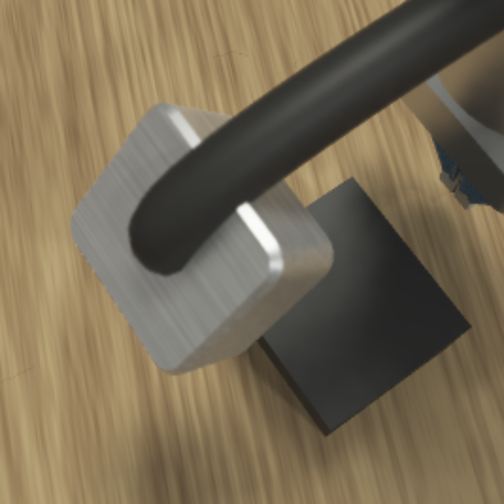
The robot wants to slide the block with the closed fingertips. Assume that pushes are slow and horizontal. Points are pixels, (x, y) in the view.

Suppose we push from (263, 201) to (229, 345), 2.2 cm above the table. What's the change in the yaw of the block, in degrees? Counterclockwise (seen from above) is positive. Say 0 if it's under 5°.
34
